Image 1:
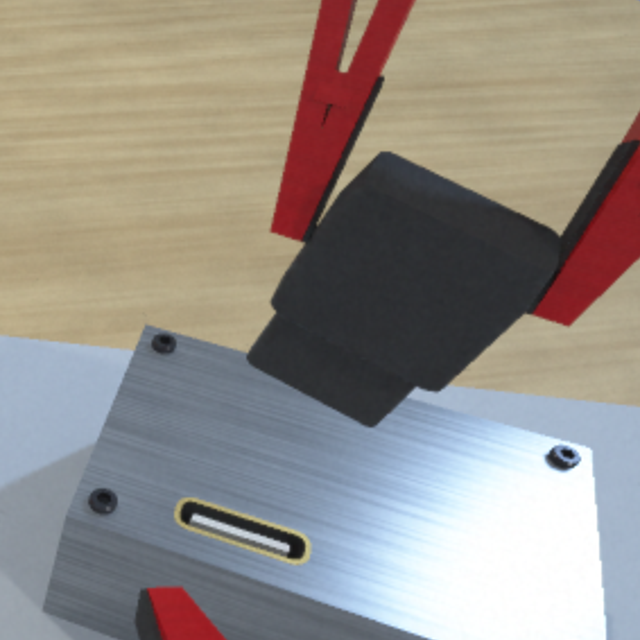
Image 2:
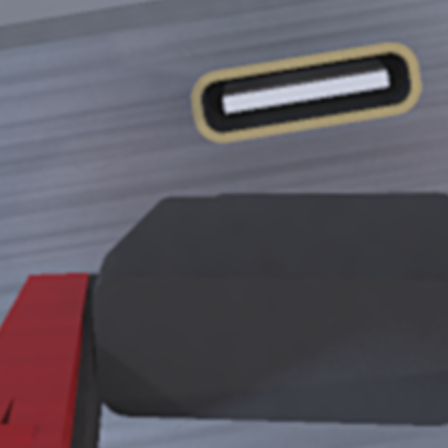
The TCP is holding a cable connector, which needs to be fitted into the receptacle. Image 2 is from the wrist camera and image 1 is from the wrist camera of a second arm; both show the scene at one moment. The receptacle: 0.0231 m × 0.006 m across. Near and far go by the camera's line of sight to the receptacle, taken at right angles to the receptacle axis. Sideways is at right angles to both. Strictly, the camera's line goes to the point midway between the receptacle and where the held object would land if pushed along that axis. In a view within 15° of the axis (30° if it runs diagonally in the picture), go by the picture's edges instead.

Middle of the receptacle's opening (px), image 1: (241, 530)
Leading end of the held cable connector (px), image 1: (312, 386)
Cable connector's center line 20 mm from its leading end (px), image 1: (396, 288)
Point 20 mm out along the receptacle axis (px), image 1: (282, 459)
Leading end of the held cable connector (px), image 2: (332, 222)
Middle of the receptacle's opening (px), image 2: (306, 92)
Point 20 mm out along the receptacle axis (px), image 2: (313, 125)
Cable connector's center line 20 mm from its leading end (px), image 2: (301, 291)
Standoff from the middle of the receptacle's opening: 30.2 mm
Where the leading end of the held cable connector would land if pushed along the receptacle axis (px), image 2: (317, 153)
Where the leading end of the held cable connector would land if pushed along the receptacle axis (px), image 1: (247, 502)

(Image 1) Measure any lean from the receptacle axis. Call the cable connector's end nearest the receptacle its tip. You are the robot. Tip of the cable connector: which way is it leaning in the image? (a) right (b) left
b

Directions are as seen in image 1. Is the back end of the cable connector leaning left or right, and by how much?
Right, 10°

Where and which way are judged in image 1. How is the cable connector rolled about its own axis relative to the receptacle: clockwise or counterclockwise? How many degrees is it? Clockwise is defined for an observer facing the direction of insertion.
7° clockwise

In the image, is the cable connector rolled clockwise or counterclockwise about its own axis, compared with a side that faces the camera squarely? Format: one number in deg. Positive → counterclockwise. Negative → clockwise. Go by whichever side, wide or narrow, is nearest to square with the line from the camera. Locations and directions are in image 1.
11

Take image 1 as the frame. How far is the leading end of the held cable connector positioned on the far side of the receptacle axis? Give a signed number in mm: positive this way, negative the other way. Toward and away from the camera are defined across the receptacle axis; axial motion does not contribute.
6.7

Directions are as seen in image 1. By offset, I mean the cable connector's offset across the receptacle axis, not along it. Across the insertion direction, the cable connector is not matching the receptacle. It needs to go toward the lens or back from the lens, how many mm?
Toward the lens, 6.7 mm.
